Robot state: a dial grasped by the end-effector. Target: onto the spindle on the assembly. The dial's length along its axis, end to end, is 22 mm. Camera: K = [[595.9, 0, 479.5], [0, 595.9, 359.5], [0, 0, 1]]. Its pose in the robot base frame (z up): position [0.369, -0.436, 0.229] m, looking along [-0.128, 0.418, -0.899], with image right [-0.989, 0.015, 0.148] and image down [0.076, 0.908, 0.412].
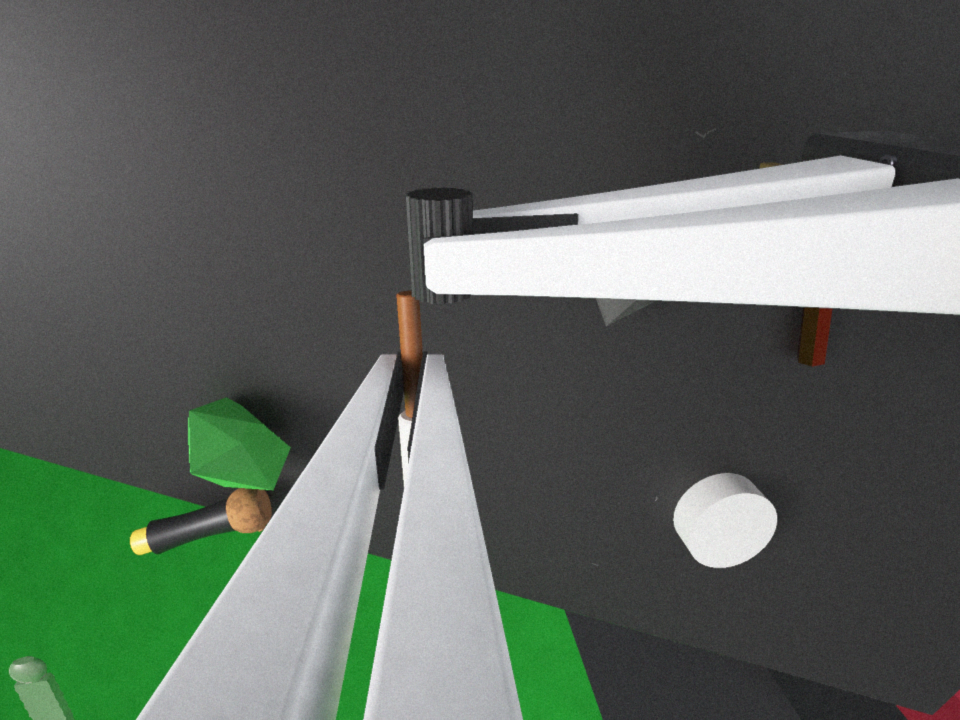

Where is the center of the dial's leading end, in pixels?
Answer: (442, 292)
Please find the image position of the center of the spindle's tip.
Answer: (407, 293)
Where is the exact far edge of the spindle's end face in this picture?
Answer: (407, 290)
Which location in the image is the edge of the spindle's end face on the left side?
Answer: (396, 293)
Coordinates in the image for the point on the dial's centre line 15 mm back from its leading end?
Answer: (440, 228)
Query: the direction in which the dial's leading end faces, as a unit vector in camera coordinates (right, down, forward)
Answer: [0.01, 0.89, 0.45]
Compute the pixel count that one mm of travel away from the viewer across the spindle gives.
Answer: 1.1
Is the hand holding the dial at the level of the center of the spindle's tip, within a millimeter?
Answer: Yes
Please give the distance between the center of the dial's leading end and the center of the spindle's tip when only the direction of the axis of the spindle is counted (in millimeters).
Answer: 1
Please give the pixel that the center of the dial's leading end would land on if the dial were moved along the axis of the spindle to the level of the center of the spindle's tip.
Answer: (442, 296)
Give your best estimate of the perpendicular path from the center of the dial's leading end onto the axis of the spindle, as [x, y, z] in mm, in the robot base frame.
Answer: [7.9, 0.3, -4.9]
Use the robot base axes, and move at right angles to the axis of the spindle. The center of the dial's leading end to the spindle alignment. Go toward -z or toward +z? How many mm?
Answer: 5 mm -z
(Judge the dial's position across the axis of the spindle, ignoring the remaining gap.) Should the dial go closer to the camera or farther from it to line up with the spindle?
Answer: Farther
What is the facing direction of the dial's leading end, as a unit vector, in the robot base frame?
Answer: [0.00, 1.00, -0.03]
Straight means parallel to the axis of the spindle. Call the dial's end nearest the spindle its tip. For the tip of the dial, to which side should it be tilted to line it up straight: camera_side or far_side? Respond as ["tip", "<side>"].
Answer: ["tip", "camera_side"]
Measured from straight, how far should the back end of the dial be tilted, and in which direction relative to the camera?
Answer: 5.5°, away from the camera
